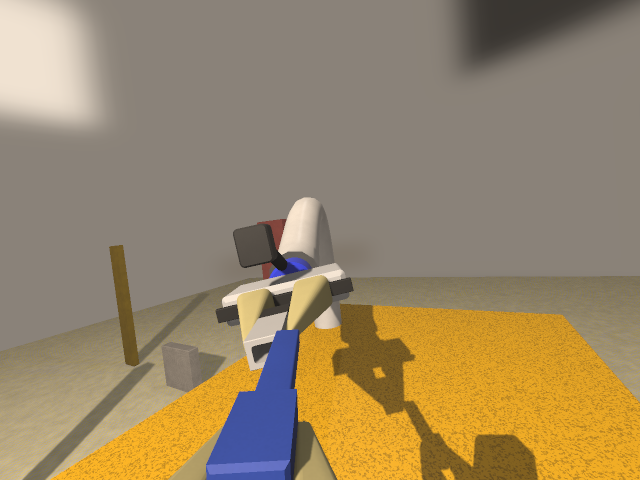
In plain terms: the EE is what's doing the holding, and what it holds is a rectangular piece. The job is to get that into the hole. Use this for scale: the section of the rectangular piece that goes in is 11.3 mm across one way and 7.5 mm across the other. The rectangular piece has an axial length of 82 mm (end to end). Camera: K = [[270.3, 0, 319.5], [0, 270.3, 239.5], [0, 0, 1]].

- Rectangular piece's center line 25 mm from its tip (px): (282, 361)
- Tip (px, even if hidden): (288, 337)
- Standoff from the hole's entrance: 2.7 mm

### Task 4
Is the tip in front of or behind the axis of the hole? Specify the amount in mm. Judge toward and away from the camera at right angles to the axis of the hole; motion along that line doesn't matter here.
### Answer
11.8 mm in front
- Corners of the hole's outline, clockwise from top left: (250, 346), (275, 340), (280, 358), (254, 364)
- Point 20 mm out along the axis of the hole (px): (257, 373)

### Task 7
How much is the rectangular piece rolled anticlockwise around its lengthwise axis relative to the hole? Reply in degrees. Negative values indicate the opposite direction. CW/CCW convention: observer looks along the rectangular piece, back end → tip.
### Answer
-11

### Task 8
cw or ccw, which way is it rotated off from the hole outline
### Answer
cw
